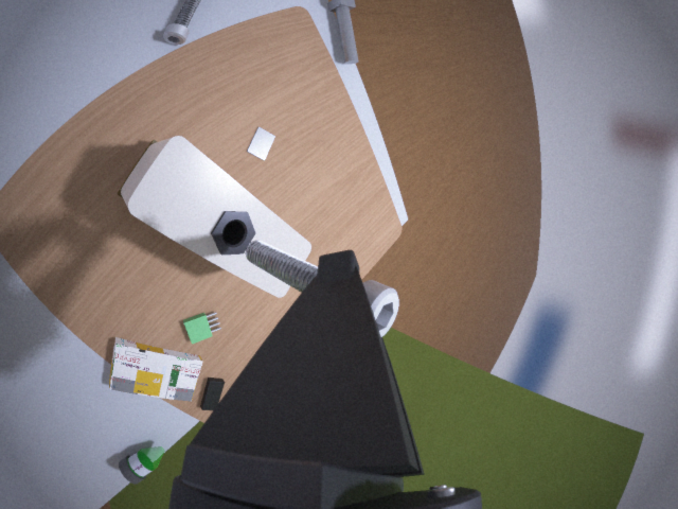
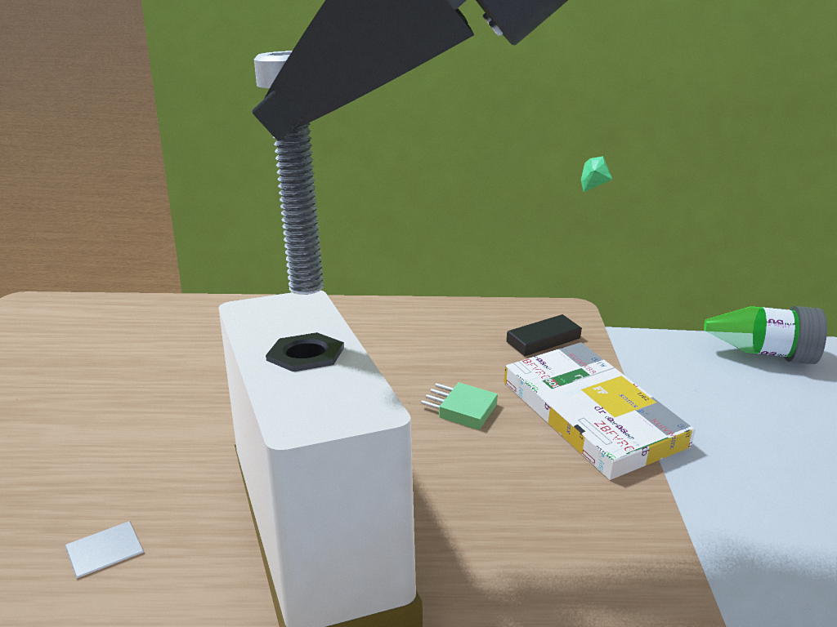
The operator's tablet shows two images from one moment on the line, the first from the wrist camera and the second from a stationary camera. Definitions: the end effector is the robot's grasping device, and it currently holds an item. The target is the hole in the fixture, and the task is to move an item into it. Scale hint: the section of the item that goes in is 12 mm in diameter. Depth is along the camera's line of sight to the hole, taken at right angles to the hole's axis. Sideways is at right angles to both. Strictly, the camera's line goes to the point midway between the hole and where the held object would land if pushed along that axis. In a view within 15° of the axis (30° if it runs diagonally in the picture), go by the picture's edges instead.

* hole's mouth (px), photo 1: (234, 233)
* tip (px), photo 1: (255, 251)
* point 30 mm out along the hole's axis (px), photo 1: (263, 248)
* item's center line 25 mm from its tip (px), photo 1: (285, 267)
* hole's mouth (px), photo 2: (305, 348)
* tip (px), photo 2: (306, 288)
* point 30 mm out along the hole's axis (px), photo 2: (298, 266)
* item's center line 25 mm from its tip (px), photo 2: (299, 217)
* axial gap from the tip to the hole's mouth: 20 mm
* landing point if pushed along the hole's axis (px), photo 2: (311, 343)
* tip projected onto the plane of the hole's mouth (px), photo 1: (236, 241)

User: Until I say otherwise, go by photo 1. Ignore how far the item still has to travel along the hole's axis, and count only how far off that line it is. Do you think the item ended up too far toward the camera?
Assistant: No

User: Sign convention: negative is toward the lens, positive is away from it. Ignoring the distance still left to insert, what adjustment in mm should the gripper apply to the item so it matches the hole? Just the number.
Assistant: -3

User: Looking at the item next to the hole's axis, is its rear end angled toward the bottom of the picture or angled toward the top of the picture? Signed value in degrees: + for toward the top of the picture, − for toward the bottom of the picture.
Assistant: 1

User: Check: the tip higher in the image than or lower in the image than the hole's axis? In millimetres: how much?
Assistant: lower, 3 mm

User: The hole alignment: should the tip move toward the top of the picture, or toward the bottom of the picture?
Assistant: up
